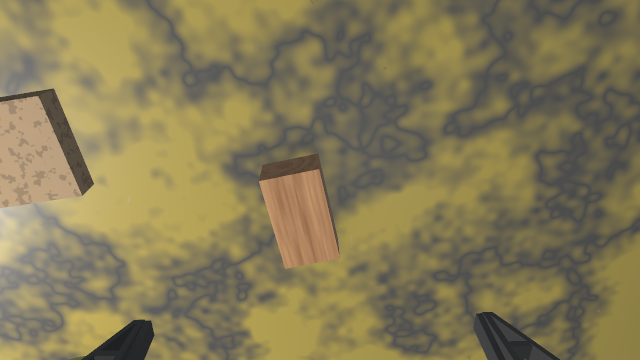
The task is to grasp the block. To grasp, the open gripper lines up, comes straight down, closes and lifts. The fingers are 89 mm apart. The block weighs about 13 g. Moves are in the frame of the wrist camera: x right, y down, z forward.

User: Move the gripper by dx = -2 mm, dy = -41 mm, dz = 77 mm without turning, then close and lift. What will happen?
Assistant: It's held firmly, and lifts cleanly.
